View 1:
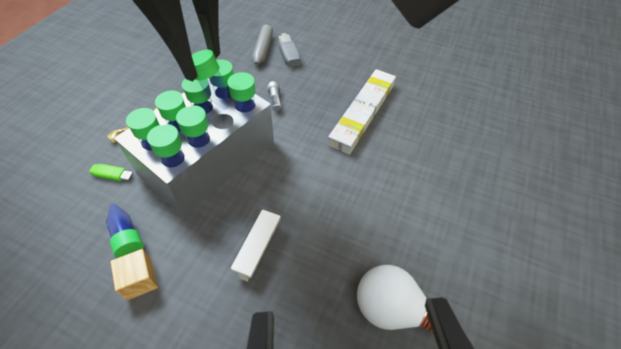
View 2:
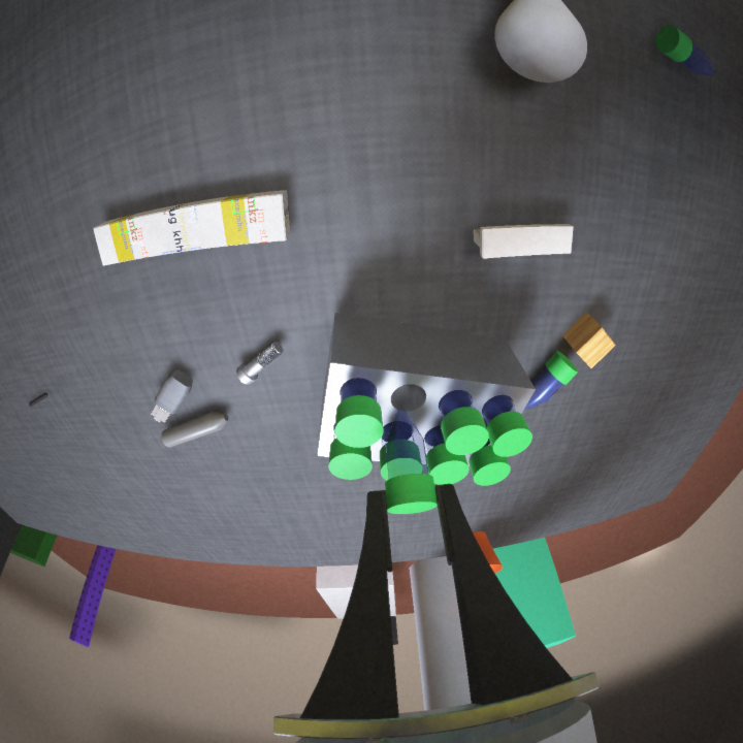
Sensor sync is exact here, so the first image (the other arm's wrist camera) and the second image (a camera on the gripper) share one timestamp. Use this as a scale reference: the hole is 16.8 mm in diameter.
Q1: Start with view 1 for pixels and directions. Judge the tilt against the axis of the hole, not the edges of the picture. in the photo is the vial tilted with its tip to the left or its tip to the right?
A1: right
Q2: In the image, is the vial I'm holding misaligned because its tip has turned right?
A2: Yes
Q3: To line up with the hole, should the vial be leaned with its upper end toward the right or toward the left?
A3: Its upper end should be leaned toward the right.
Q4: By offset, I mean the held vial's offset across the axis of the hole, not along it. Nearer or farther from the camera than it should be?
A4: farther
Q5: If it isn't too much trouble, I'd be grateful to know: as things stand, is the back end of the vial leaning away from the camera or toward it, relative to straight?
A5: Away
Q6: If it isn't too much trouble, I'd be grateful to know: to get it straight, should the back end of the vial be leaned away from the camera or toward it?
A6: Toward
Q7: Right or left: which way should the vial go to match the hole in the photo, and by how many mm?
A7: Left, 4.4 mm
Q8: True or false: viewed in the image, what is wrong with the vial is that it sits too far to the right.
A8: True
